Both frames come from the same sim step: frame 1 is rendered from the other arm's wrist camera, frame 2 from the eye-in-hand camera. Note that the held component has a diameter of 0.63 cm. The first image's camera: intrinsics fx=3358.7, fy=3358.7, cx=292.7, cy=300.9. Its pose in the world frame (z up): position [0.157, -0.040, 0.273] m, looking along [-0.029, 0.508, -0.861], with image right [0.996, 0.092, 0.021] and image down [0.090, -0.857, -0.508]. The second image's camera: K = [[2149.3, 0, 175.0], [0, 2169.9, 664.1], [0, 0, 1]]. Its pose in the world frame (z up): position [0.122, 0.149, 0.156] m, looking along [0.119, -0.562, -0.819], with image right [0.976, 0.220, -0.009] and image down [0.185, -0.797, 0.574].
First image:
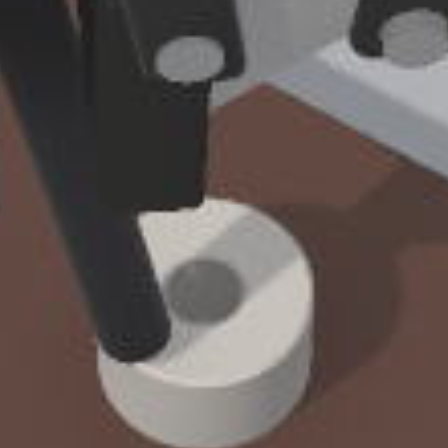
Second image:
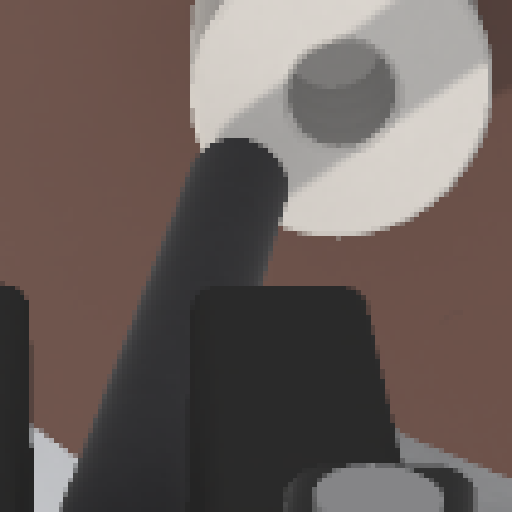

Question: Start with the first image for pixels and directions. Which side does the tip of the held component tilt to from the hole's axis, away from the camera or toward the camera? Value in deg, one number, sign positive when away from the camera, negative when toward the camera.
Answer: 1
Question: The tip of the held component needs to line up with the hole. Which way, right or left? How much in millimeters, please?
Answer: right, 5.9 mm
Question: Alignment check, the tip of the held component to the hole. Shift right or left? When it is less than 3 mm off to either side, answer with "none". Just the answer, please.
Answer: right
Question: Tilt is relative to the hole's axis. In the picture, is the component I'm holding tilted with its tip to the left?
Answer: No
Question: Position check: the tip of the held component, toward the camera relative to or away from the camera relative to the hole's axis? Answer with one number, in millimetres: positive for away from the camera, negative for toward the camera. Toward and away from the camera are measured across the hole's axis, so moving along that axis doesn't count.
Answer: -5.3
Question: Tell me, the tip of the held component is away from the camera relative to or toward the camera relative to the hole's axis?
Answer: toward
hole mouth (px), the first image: (203, 288)
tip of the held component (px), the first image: (134, 330)
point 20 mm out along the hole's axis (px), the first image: (203, 159)
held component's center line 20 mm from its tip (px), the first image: (92, 208)
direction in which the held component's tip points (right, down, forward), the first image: [0.12, 0.48, 0.87]
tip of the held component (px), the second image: (237, 186)
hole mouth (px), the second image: (342, 97)
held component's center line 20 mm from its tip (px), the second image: (189, 333)
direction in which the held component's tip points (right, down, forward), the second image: [0.16, -0.57, 0.81]
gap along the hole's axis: 2.4 mm
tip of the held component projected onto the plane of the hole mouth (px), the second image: (237, 171)
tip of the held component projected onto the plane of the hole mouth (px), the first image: (135, 344)
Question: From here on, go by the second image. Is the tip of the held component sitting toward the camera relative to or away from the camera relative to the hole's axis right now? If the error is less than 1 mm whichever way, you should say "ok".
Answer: away
